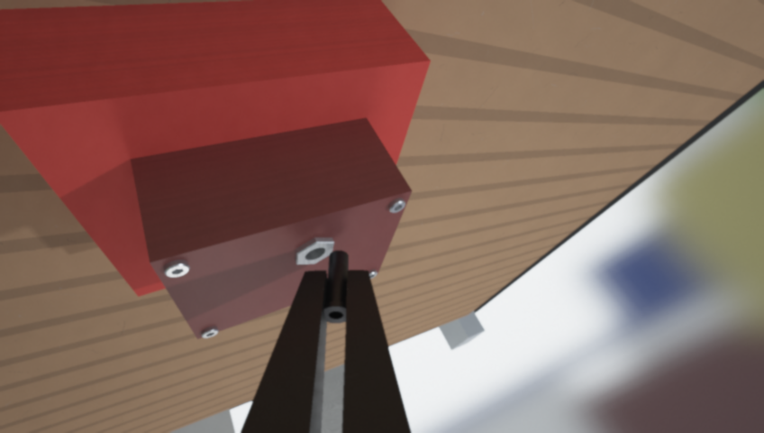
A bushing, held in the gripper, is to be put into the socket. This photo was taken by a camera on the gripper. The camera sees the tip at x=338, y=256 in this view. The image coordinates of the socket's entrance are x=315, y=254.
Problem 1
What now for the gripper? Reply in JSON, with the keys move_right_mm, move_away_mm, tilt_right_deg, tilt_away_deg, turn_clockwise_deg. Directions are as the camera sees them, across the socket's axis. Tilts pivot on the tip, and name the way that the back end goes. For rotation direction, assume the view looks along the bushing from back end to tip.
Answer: {"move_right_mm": -7.3, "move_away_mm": -2.7, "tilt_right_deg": 21, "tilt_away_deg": 19, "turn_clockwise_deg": 0}

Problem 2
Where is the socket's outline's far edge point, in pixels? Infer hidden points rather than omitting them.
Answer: x=317, y=258

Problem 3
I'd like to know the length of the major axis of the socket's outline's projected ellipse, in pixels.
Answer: 21 px

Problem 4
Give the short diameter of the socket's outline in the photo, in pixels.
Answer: 9 px

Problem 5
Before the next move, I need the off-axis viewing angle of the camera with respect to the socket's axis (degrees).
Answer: 63.9°

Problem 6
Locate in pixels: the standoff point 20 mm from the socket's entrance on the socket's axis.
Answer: x=336, y=302

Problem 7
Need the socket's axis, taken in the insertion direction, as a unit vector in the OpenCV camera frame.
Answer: [-0.43, -0.78, 0.45]

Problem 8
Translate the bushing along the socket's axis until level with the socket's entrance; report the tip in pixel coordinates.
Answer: x=335, y=248

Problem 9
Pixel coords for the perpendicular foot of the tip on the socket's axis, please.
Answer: x=319, y=262

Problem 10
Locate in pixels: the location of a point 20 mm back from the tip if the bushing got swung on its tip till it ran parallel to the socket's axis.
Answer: x=360, y=304
